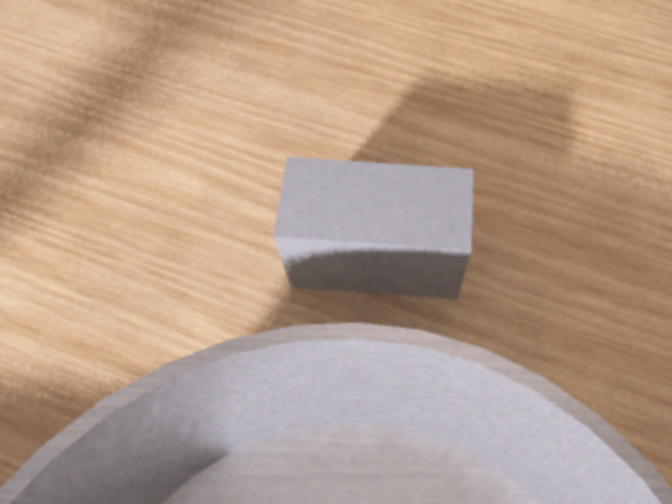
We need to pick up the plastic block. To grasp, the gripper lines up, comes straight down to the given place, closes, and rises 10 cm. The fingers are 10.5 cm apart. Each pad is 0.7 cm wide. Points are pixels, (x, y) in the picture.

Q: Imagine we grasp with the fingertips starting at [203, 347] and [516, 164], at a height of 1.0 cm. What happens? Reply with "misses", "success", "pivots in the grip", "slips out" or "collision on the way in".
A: success
